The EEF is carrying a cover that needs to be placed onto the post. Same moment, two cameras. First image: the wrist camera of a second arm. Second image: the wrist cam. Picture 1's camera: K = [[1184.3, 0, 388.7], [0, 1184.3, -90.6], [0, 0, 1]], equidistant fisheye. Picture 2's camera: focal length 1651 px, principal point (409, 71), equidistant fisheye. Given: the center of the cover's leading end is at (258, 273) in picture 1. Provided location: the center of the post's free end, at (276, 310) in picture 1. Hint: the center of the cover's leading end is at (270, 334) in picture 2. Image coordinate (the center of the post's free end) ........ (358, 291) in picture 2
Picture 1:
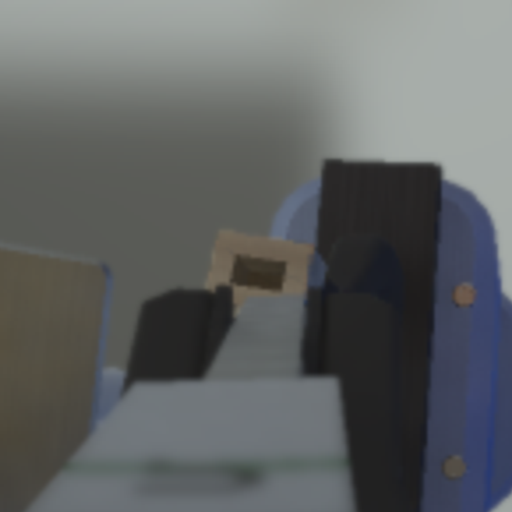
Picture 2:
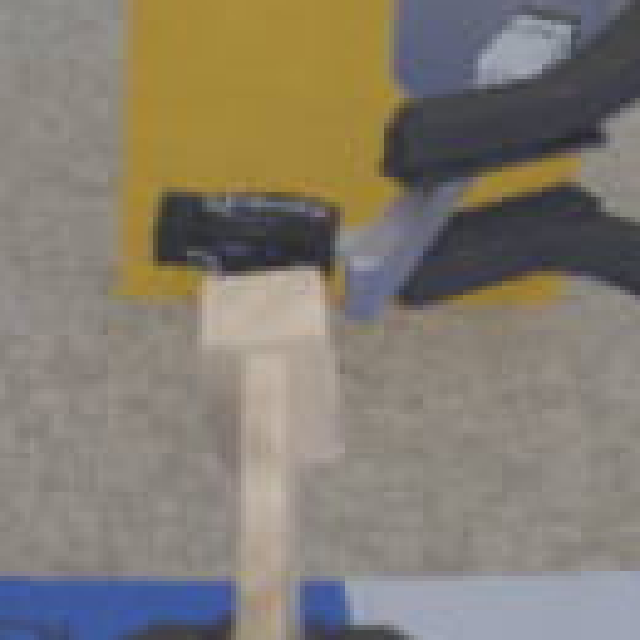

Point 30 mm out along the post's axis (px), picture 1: (283, 280)
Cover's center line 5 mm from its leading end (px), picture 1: (267, 284)
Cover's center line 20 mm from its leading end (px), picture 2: (269, 513)
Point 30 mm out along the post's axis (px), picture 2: (229, 455)
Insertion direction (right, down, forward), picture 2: [0.26, -0.24, 0.94]
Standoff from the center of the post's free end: 15.8 mm
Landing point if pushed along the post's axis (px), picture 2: (334, 259)
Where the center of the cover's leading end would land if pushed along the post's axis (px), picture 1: (250, 287)
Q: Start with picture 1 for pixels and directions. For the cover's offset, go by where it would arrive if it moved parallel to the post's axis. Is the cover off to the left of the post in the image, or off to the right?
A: It's off to the left.
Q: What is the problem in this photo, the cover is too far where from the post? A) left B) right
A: A
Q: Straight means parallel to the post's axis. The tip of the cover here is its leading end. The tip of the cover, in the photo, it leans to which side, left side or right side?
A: left
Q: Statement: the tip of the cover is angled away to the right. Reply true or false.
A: false
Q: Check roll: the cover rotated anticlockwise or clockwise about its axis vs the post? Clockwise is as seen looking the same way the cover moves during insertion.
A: Anticlockwise
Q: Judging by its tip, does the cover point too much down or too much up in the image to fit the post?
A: up
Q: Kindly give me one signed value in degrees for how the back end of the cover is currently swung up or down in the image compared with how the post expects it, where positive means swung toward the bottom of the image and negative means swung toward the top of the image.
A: +19.2°
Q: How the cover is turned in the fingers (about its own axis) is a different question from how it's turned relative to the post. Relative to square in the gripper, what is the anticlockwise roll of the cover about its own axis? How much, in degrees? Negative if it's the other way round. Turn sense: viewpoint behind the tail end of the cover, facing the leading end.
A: +4.9
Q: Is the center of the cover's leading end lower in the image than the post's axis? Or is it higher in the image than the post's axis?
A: Higher
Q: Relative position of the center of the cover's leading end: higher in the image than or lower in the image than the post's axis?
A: Higher
